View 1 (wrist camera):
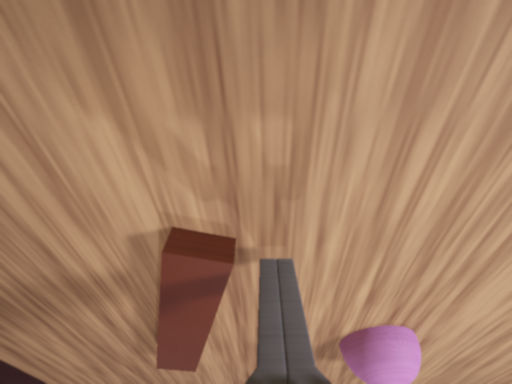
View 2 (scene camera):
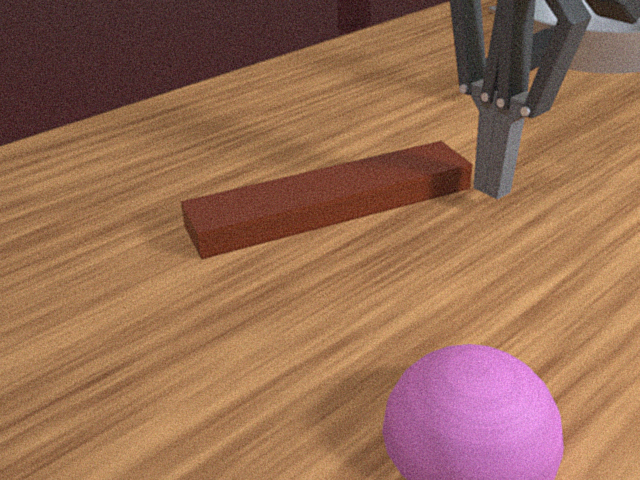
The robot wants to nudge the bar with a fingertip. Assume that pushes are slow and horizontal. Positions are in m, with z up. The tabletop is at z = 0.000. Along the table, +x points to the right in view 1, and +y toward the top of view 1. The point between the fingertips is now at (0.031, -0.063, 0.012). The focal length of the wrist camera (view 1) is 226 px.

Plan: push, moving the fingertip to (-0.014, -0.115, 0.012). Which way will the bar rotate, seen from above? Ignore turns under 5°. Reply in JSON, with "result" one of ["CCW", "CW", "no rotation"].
{"result": "CCW"}
